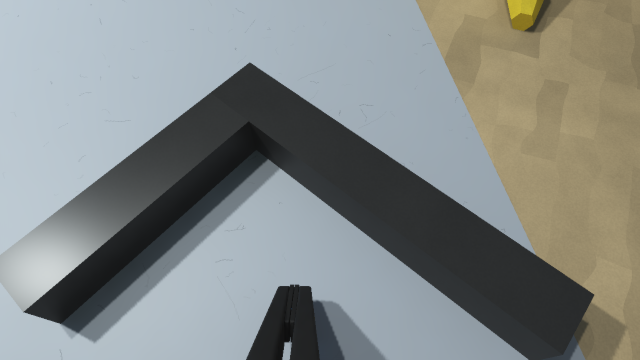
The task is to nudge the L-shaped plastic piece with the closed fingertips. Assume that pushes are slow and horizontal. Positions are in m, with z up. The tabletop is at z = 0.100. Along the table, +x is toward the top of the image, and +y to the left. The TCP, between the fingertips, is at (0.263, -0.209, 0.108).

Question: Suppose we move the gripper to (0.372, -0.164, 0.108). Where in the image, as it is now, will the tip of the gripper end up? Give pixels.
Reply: (210, 67)

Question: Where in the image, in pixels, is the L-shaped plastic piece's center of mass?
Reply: (283, 194)

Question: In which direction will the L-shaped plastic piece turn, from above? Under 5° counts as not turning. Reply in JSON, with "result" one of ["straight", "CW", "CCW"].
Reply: {"result": "CW"}

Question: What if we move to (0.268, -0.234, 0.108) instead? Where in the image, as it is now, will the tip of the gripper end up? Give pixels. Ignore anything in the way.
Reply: (366, 280)
